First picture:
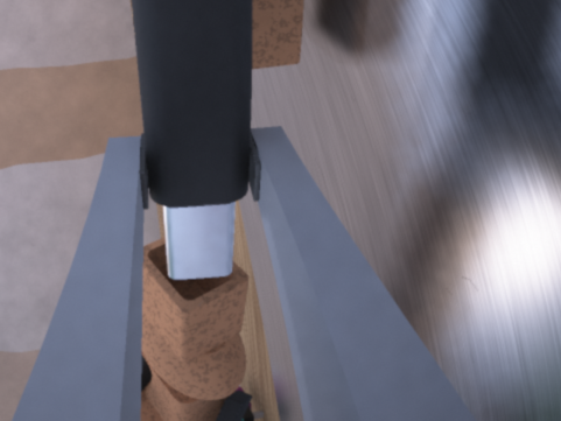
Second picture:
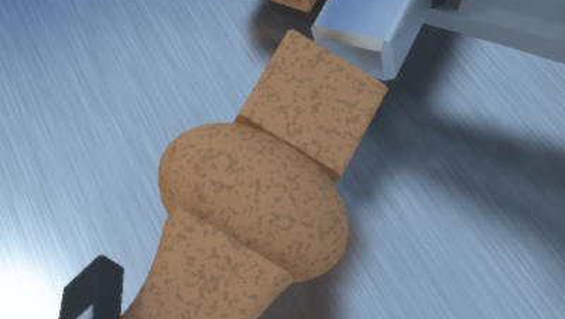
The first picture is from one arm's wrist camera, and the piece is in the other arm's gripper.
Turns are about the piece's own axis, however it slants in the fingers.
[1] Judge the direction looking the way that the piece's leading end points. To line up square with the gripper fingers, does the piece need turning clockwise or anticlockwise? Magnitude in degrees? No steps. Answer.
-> clockwise, 24.8 degrees
